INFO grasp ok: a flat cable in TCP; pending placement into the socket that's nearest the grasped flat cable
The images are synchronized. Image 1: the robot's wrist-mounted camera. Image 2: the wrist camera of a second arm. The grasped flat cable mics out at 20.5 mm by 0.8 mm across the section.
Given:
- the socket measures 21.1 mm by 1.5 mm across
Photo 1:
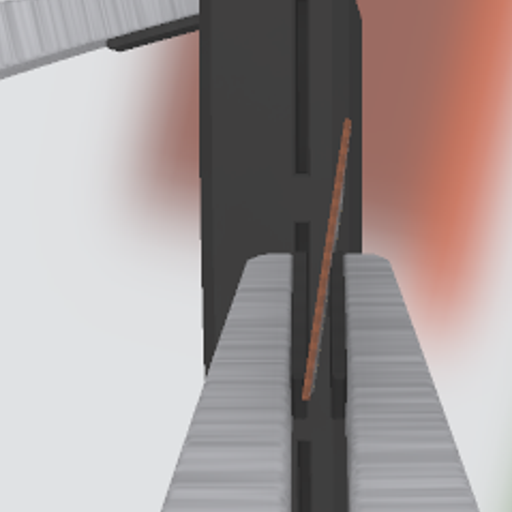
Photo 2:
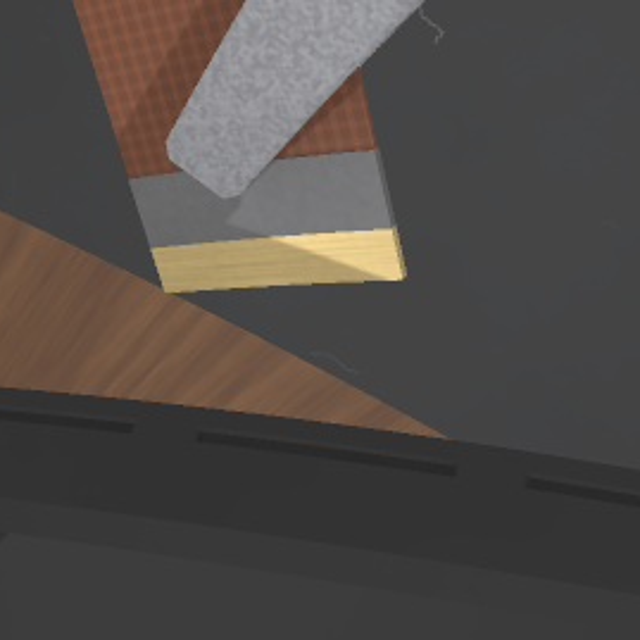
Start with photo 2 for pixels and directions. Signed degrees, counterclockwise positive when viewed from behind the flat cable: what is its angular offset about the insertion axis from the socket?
-8

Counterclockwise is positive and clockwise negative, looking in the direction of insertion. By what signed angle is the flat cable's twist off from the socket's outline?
-8°

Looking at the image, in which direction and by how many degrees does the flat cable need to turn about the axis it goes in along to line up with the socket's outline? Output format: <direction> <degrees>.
counterclockwise 8

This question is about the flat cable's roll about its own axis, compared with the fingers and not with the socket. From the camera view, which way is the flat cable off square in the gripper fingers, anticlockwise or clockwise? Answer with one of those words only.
clockwise

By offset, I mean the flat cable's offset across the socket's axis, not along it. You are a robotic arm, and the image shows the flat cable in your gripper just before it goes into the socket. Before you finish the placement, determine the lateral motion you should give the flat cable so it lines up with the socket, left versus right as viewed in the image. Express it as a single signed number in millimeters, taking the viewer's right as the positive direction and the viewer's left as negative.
+2.8 mm

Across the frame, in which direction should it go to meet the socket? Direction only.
right

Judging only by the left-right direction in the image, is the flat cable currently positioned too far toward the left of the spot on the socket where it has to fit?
Yes

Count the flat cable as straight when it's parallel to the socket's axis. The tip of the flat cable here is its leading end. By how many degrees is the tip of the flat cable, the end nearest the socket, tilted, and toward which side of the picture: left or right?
11° to the right

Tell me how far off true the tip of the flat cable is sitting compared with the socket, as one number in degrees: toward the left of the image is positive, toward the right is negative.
-11°

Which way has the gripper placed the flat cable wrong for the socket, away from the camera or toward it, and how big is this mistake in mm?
Away from the camera, 4.6 mm.

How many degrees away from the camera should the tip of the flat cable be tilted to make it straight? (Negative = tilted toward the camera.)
8°
